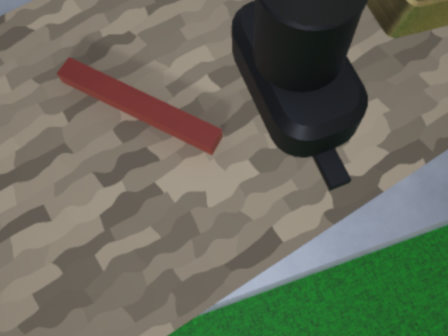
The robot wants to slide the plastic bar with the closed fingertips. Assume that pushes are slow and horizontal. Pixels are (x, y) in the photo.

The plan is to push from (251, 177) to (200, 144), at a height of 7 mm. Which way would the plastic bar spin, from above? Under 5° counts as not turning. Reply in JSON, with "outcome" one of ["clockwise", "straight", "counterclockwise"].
{"outcome": "straight"}
